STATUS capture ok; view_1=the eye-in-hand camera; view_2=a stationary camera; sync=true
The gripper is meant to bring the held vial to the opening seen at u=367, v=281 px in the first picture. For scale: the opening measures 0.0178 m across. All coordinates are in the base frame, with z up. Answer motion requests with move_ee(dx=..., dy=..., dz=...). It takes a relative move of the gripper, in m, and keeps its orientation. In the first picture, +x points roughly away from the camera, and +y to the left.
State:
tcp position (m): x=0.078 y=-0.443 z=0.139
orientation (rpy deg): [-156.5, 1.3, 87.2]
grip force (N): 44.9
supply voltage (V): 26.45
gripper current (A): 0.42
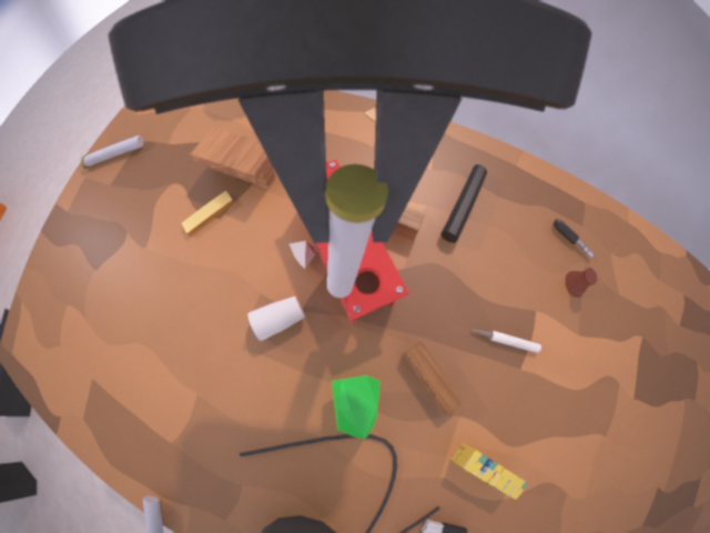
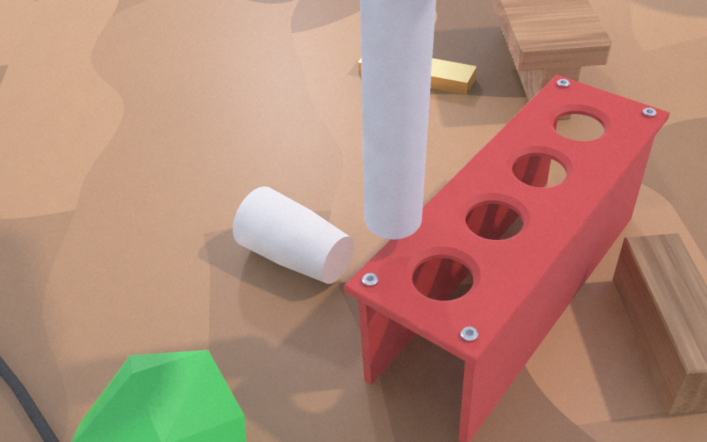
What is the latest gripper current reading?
0.42 A
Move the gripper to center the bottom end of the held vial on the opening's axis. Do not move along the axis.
move_ee(dx=0.004, dy=-0.020, dz=0.000)
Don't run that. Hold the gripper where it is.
move_ee(dx=0.000, dy=0.000, dz=0.000)
